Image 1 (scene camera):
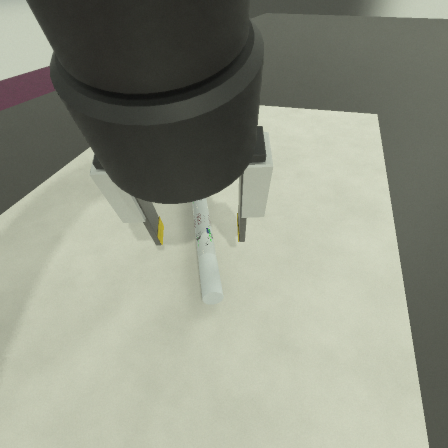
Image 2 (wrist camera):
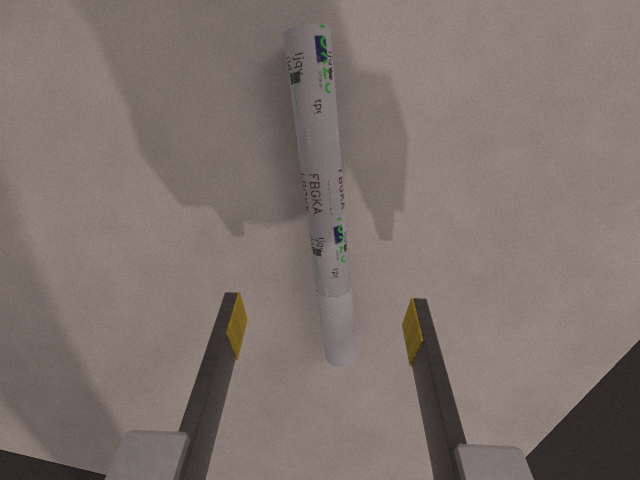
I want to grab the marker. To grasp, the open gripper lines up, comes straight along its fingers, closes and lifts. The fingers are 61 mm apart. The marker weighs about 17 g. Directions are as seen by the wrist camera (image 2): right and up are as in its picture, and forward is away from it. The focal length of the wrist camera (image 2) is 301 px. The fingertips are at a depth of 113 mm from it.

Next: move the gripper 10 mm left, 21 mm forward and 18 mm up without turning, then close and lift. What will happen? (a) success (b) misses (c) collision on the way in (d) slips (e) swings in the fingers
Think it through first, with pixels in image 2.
Open fingertips: (233, 256) and (370, 260)
Their height above the table: 8 mm
Way in: clear.
The fingers overlap it by 12 mm from their tips.
Width at the pads: 15 mm
Once gripped, the pads press on it head-on.
Weight: about 17 g
Center of mass: (327, 227)
The pads can hold that.
Answer: a

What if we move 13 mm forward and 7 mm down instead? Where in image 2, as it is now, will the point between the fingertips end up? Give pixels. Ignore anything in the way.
(324, 318)

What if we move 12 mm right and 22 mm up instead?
(355, 251)
